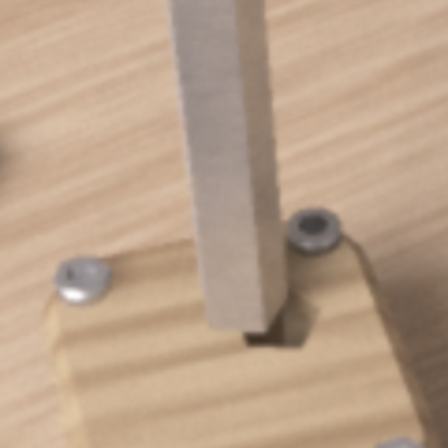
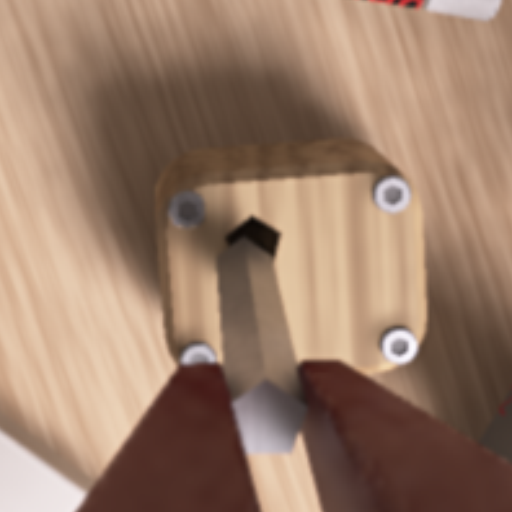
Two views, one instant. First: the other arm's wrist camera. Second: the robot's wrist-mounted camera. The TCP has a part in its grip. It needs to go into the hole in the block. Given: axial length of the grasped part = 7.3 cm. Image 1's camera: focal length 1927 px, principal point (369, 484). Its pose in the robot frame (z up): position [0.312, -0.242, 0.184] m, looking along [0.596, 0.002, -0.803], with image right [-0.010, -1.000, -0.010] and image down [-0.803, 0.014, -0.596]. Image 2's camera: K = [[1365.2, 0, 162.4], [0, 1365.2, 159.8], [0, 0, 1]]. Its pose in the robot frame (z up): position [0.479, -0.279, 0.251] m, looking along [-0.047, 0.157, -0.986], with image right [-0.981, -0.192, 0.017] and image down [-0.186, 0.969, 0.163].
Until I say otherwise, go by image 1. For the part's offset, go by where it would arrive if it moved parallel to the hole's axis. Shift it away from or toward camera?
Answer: Toward
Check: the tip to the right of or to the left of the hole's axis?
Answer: Left
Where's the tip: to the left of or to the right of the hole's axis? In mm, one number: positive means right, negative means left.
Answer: -3.6
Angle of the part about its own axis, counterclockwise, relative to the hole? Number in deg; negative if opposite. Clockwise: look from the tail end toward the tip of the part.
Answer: -3.0
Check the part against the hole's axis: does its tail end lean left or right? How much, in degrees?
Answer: 0.4 deg left
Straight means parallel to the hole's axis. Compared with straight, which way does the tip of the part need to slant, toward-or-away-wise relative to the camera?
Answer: Away from the camera
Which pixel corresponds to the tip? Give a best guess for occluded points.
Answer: (242, 304)
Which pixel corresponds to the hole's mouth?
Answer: (277, 319)
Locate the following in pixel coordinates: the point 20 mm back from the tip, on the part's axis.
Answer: (227, 163)
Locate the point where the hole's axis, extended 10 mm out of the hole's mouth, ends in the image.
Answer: (272, 255)
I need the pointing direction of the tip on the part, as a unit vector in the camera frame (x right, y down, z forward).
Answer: [0.02, 0.63, 0.78]
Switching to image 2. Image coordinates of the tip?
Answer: (243, 265)
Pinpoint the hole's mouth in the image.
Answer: (253, 244)
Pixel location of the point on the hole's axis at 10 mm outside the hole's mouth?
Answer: (258, 258)
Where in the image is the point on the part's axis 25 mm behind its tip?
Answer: (249, 306)
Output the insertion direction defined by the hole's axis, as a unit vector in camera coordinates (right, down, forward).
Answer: [-0.02, -0.16, 0.99]
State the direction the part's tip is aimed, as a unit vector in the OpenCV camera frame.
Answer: [0.02, -0.17, 0.99]
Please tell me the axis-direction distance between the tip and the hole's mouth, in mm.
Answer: 1.3
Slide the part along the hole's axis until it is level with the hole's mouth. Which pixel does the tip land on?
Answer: (243, 264)
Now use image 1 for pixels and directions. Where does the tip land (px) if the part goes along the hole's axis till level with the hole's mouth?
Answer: (243, 312)
